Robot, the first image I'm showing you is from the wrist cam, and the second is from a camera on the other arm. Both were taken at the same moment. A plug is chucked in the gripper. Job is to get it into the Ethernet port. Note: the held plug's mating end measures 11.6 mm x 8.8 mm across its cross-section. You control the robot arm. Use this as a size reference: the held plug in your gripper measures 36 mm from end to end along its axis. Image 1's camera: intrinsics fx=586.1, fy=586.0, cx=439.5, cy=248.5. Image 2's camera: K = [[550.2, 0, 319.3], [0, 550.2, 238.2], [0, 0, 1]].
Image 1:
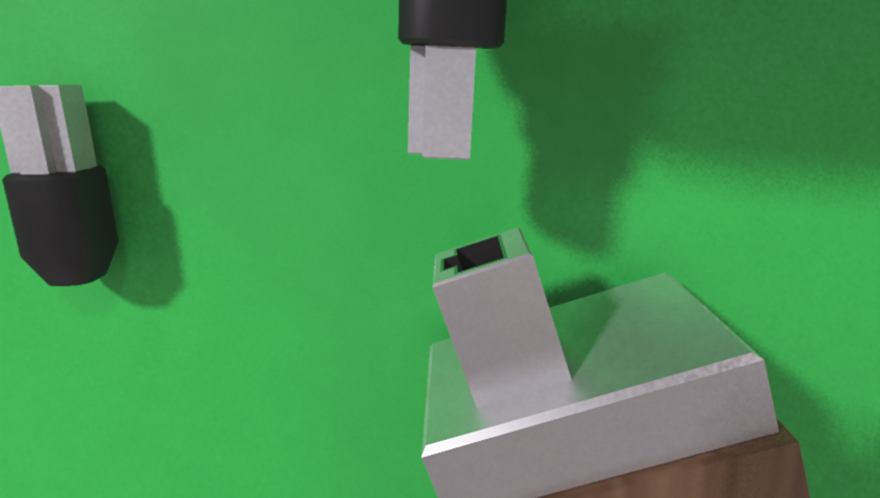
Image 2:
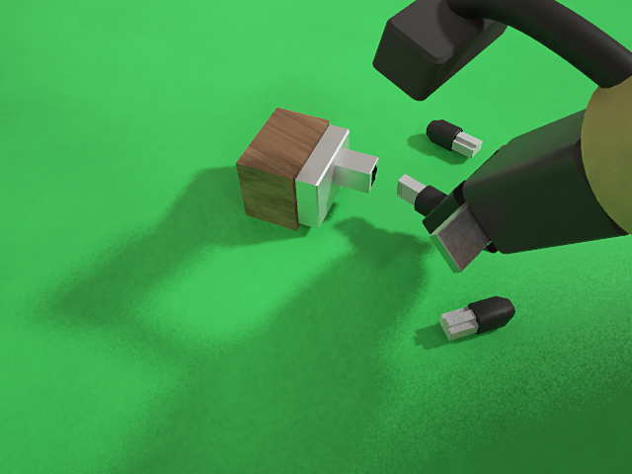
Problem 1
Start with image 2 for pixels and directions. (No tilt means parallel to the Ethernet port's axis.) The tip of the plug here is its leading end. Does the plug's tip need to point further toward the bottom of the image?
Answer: Yes
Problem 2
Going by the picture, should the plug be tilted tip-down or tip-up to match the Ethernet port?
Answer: tip-down
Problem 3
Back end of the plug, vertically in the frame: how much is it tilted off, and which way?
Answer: 14°, down
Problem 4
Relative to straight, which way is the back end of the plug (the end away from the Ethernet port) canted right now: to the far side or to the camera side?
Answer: Camera side
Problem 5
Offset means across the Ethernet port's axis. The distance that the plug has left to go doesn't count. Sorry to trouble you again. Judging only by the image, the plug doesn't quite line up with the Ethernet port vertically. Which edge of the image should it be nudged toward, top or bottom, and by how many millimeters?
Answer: Top, 1 mm
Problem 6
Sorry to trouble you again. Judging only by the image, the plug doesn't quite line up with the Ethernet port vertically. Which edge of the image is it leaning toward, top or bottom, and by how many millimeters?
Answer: Bottom, 1 mm
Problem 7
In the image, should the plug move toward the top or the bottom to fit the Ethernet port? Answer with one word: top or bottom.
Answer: top
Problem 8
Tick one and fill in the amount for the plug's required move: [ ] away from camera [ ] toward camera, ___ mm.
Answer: Toward camera, 1 mm
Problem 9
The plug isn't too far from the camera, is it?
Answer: Yes, it is.
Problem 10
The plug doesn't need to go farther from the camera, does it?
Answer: No, it doesn't.
